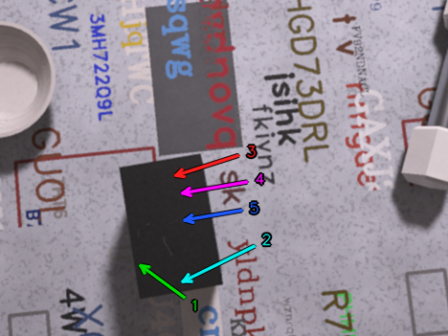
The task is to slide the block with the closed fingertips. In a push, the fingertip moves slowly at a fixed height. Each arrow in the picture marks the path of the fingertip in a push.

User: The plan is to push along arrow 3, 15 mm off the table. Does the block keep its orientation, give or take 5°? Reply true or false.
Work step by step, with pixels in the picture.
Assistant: The push goes from (238, 155) to (175, 175).
In the picture, it goes mostly left.
The center of mass is at (175, 222).
The push's line passes above the center of mass.
Pushing left, above the center of mass, turns it counterclockwise.
Answer: false
